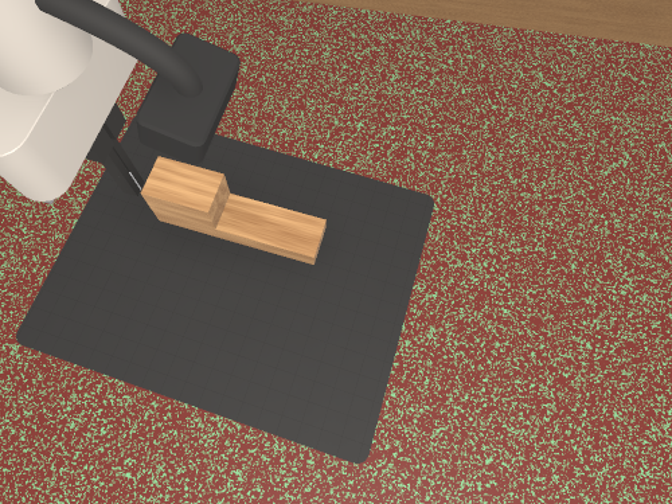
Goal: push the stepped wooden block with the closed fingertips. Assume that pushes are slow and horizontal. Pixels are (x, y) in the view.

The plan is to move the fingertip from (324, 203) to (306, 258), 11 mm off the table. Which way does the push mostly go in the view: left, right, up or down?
down

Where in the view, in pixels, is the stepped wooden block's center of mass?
(219, 209)

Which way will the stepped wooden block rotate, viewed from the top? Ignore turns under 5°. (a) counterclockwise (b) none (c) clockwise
c
